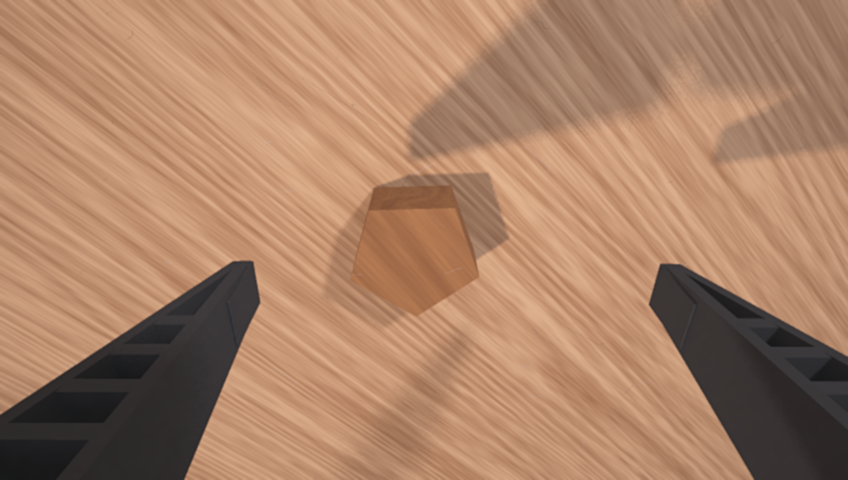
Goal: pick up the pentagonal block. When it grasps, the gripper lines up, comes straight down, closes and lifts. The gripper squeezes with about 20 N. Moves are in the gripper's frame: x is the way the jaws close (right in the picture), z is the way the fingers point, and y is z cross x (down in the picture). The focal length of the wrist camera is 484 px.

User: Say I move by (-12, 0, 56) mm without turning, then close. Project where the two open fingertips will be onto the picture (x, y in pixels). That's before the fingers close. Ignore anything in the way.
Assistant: (269, 196) and (553, 198)

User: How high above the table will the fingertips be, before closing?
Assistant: 11 mm

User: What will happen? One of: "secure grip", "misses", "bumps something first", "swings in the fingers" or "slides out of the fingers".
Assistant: secure grip

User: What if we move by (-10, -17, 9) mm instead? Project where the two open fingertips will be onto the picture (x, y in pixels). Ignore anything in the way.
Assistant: (217, 206) and (615, 209)

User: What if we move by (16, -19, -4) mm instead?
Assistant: (309, 223) and (749, 227)

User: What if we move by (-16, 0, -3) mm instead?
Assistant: (190, 288) and (596, 290)
